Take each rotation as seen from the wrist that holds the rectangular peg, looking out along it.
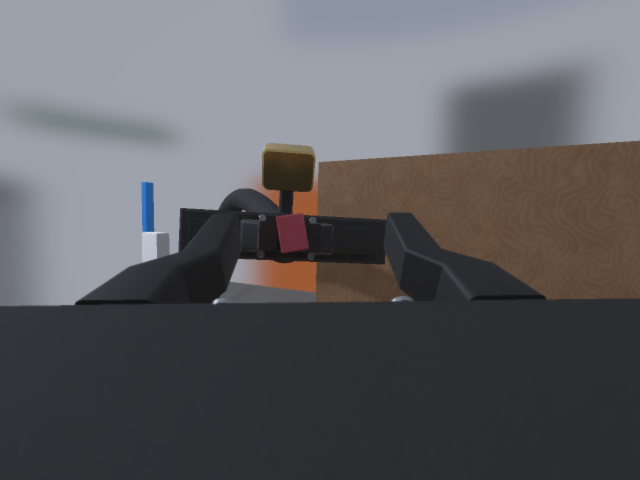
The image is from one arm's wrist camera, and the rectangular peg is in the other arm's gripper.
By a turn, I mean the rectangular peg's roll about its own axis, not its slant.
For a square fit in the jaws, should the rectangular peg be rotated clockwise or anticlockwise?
Anticlockwise
